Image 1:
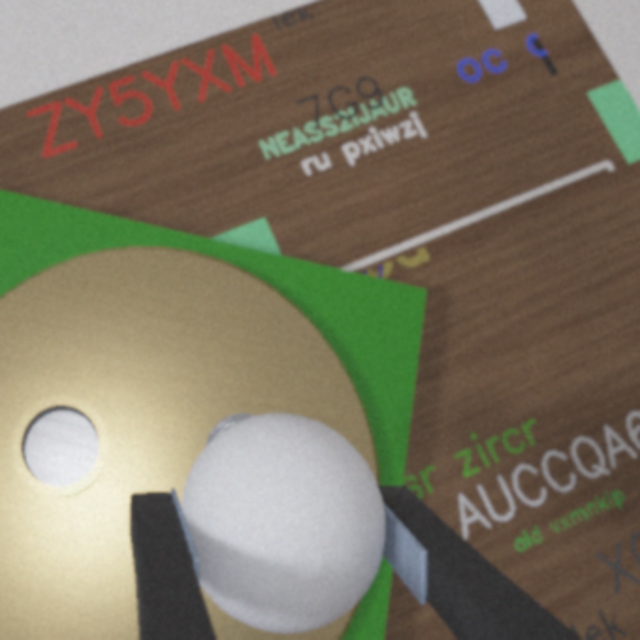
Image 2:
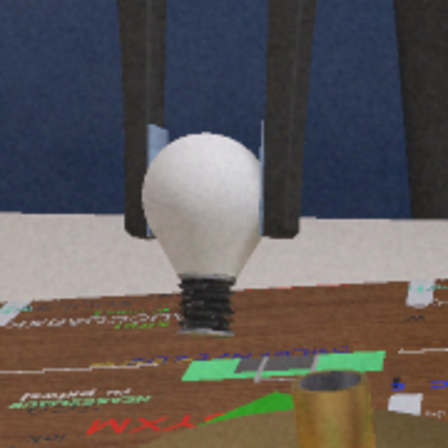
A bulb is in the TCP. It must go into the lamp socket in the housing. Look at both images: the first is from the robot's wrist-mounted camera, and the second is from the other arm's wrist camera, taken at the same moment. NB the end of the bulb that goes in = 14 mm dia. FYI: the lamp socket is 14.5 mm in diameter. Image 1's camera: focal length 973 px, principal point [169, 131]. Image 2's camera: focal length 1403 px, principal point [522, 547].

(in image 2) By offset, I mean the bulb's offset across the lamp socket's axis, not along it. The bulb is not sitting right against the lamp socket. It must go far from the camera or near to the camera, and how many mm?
Near to the camera, by 18 mm.
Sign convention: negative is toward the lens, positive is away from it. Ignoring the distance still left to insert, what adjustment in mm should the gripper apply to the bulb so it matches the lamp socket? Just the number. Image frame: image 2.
-18
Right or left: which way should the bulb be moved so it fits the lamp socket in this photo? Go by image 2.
right
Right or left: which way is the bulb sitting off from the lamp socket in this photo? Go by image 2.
left
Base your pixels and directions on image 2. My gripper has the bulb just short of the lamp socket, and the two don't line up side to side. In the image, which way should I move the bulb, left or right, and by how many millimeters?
Right, 27 mm
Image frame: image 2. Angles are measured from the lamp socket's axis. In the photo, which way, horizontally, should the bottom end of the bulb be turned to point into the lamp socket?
Right
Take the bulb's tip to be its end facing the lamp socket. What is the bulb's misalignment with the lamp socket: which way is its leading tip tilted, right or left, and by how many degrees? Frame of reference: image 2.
Left, 9 degrees
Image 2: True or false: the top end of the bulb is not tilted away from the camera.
False
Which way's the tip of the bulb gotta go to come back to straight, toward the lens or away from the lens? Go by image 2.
Away
